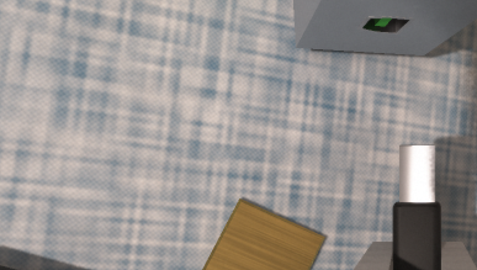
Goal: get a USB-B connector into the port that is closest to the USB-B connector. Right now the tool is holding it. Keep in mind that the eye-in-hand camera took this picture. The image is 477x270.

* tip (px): (417, 145)
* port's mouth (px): (384, 25)
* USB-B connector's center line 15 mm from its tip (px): (417, 216)
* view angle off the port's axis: 72 degrees
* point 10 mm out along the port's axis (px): (387, 73)

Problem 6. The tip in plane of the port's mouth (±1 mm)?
no
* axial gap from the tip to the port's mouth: 25.0 mm
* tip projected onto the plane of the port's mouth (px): (410, 27)

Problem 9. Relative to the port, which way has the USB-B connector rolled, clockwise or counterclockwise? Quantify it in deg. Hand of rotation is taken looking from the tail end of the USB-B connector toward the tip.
24 degrees counterclockwise

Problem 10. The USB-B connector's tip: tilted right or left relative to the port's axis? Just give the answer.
right

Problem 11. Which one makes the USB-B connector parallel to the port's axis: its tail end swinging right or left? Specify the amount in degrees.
3 degrees right

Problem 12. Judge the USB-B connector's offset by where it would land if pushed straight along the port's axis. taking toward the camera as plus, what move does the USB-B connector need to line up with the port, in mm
+2.2 mm

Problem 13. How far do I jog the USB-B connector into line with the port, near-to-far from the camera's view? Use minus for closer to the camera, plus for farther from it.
-2.2 mm

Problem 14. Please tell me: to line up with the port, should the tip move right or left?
left

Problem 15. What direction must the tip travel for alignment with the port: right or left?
left
